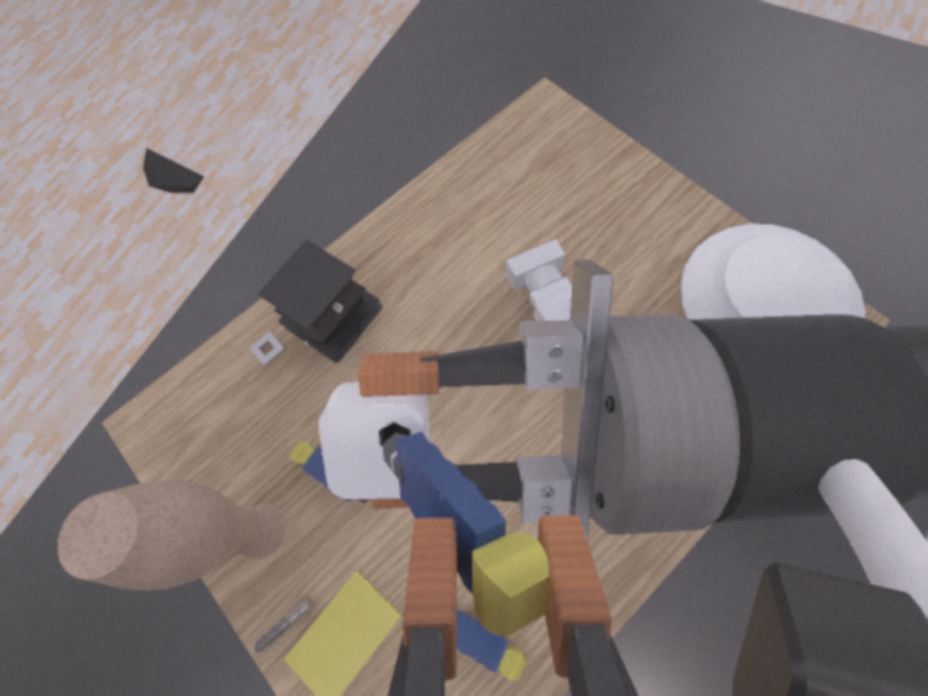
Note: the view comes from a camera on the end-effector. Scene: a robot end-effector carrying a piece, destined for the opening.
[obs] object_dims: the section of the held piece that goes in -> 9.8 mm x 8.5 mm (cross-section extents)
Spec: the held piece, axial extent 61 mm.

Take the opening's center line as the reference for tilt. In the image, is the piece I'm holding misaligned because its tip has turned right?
No
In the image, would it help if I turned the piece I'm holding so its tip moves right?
Yes
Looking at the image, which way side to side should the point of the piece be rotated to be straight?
Right
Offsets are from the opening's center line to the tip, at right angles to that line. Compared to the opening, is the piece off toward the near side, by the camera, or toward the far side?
Toward the near side, 2.2 mm.
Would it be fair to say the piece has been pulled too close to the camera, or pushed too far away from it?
pulled
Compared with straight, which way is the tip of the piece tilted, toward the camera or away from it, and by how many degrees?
Away from the camera, 8°
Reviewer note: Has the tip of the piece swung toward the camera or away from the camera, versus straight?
The tip has swung 8° away from the camera.
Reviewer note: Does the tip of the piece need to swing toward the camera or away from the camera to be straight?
The tip needs to swing 8° toward the camera.
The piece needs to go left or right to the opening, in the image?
Left
